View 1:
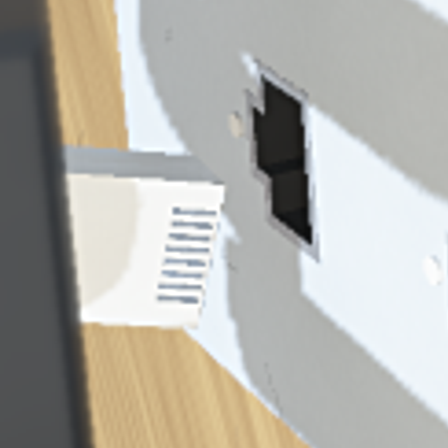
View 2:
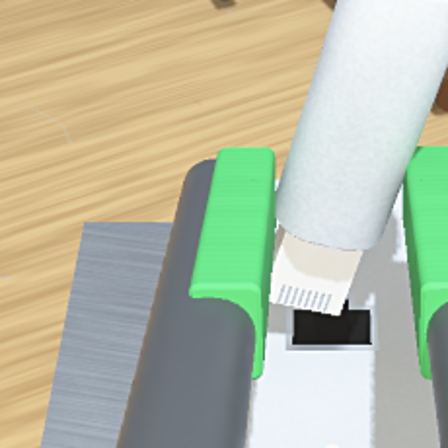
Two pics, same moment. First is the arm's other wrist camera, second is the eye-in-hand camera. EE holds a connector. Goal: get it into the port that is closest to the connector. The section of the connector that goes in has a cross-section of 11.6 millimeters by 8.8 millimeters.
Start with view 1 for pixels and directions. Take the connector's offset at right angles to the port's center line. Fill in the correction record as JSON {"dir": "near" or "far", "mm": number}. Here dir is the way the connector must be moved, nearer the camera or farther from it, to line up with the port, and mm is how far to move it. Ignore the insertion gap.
{"dir": "near", "mm": 2}
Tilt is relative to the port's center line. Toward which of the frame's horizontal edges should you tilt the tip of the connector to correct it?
Toward the top edge
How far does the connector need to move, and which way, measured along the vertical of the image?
4 mm toward the top
